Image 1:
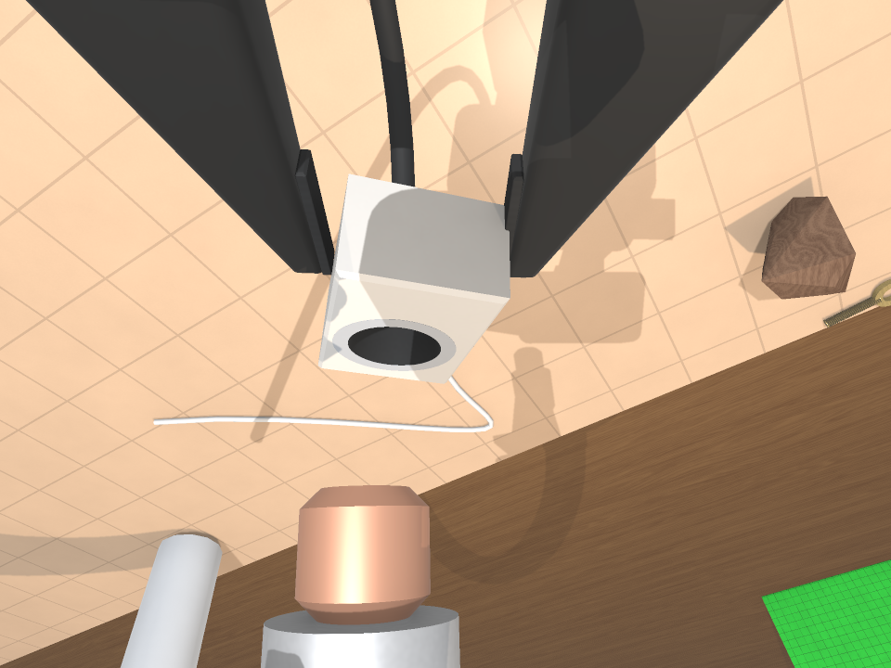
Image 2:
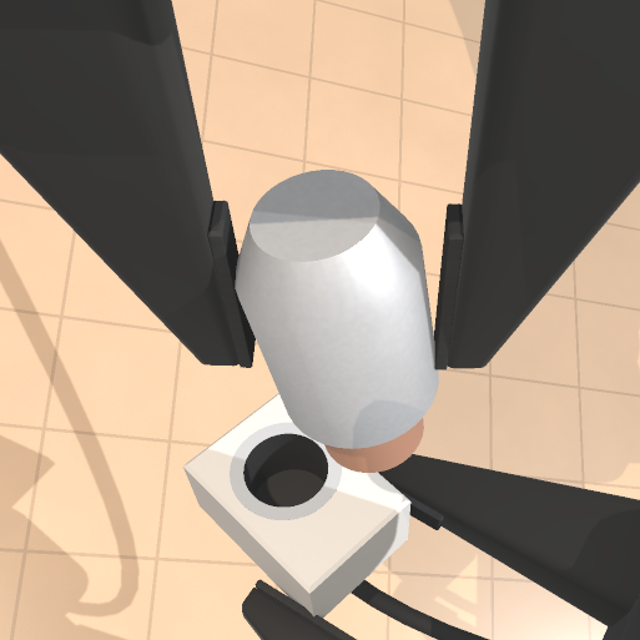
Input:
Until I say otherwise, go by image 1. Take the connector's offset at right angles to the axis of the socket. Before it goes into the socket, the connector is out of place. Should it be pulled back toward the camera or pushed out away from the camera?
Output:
Pushed out
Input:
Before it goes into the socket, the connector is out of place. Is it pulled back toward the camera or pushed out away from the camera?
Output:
Pulled back
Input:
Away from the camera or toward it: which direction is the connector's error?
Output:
Toward the camera.
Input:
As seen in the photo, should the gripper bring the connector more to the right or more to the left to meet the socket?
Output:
It should bring it more to the right.
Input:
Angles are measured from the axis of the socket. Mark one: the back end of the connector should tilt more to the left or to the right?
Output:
left
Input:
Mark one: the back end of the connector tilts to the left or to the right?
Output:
right
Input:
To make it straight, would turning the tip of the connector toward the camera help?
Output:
No
